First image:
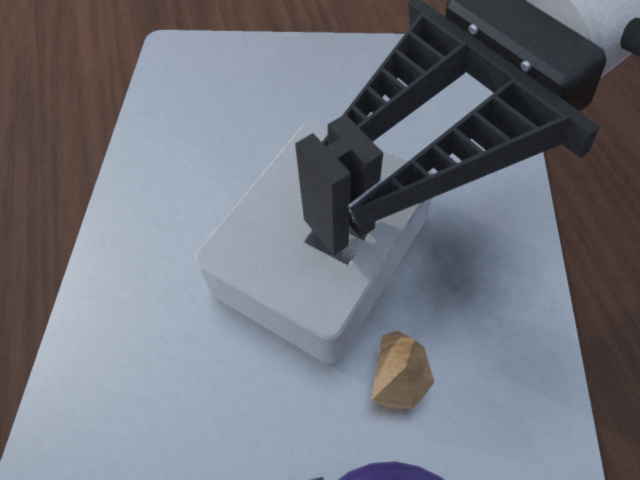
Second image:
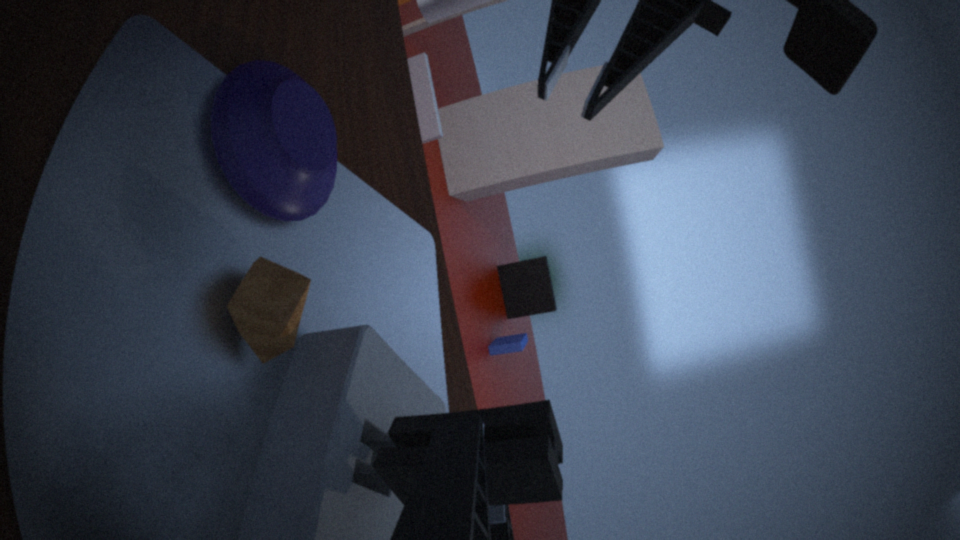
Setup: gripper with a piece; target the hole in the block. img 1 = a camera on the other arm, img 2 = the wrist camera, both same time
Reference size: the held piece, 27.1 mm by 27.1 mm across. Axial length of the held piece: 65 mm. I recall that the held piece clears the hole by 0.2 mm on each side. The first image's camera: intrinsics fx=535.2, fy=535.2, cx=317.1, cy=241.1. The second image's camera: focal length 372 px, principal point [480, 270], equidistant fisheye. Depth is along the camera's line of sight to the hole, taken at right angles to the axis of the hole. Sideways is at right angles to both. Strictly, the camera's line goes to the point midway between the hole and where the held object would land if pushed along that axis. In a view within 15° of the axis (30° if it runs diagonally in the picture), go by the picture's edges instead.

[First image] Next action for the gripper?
Tilt the piece's tail end 2.2 degrees farther from the camera, pivoting on its leading end. Turn it 22.4 degrees counterclockwise, as seen from its tail end. Then guide it straight in.
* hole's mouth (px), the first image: [338, 234]
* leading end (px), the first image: [339, 224]
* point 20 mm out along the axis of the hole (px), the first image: [338, 214]
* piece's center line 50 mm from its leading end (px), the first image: [338, 168]
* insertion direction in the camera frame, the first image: [0.03, 0.51, 0.86]
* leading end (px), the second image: [398, 461]
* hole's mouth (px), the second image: [377, 460]
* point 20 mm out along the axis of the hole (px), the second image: [418, 462]
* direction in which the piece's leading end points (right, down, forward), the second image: [-0.94, 0.23, 0.27]
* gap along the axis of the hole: 10.8 mm
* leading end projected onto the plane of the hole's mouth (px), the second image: [377, 460]
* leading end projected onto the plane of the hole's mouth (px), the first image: [339, 234]
